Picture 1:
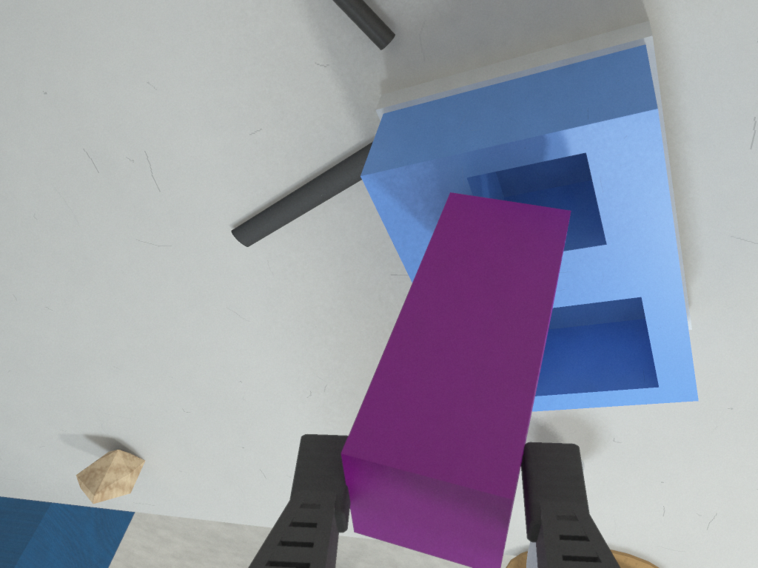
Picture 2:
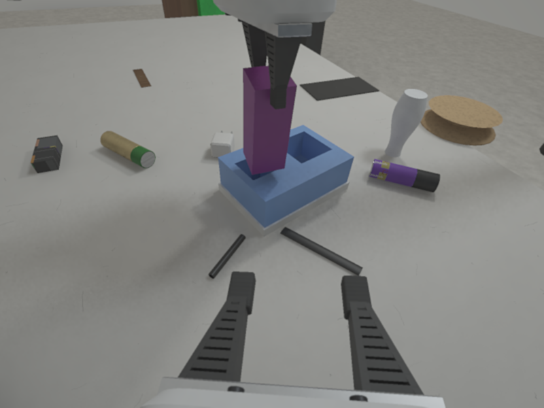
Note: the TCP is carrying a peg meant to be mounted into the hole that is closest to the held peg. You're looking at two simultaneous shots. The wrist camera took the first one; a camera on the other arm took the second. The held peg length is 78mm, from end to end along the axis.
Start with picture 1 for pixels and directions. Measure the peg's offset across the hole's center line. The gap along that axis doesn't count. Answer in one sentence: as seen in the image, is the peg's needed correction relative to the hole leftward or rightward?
Its needed correction is rightward.
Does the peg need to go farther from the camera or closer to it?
Closer to the camera, by 3 mm.
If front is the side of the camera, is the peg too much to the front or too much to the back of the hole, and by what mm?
Too much to the back, 3 mm.
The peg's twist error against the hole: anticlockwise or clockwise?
The twist error is clockwise.
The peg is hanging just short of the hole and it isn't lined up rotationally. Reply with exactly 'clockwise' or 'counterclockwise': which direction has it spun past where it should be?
clockwise
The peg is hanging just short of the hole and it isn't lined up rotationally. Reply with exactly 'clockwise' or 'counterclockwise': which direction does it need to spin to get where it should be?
counterclockwise
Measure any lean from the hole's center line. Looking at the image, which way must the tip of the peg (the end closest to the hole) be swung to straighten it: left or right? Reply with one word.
left
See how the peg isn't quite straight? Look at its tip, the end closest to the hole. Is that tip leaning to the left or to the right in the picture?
Right
